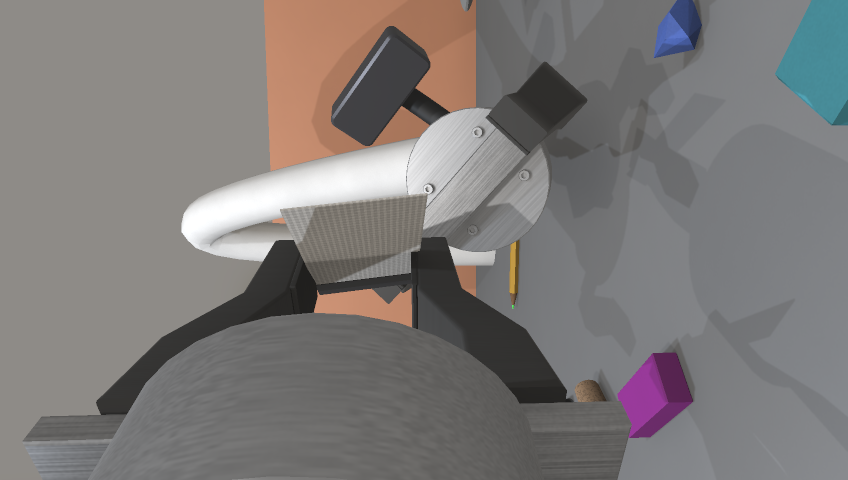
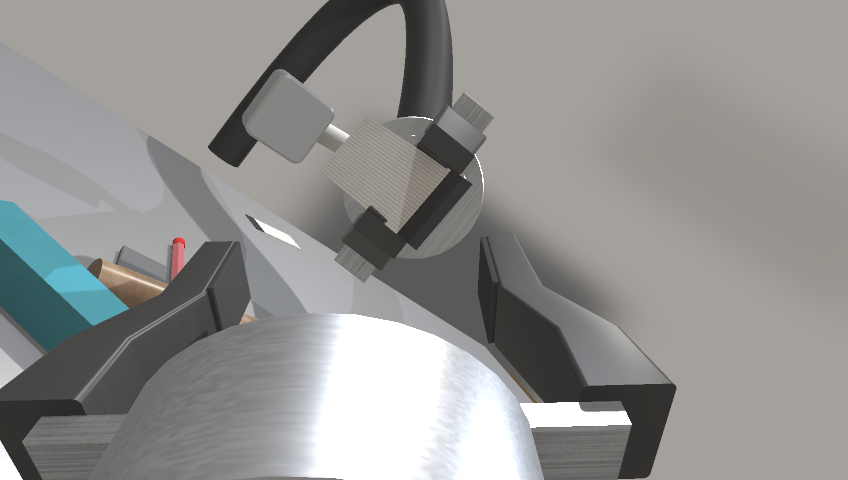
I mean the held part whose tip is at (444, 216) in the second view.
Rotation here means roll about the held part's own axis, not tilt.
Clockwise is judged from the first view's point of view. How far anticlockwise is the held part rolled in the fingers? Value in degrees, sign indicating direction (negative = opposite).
7

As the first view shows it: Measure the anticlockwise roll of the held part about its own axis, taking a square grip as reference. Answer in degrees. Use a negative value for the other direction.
7

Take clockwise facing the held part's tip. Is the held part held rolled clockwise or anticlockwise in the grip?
Clockwise

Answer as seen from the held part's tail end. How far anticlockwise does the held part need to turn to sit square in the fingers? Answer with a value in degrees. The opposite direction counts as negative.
-7
